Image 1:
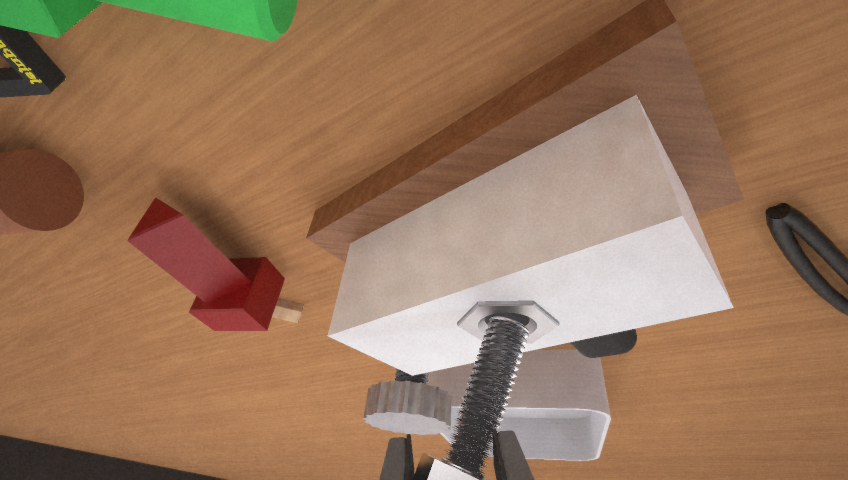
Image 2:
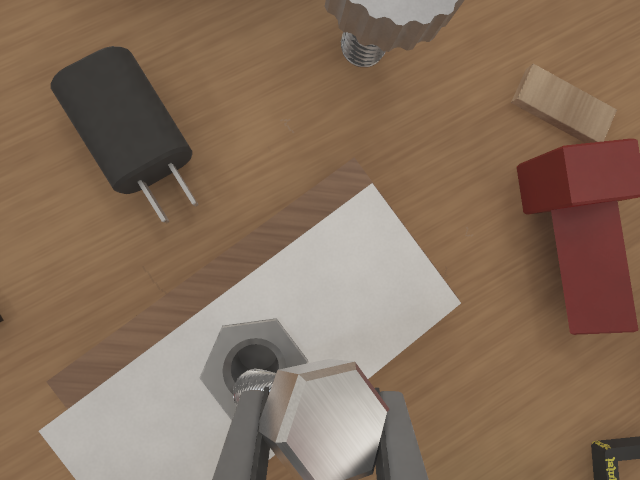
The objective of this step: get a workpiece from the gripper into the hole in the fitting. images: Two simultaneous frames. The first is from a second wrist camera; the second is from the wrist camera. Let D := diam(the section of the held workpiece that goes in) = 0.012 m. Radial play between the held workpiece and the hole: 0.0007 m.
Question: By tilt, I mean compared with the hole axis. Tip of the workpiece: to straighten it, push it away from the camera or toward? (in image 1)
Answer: Away
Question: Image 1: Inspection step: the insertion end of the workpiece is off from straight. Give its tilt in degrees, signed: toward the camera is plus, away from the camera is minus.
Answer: 7°
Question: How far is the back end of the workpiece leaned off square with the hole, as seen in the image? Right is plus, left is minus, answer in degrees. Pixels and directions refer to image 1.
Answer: -19°
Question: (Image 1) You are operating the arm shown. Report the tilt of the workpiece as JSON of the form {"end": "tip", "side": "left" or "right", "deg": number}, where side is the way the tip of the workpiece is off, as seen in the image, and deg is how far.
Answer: {"end": "tip", "side": "right", "deg": 19}
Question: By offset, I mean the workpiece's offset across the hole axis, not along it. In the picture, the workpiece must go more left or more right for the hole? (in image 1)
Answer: More left
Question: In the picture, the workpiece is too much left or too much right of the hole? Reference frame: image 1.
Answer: Too much right
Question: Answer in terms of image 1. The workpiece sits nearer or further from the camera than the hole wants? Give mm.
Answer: Nearer, 5.1 mm.
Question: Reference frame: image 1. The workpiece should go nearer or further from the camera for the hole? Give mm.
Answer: Further, 5.1 mm.
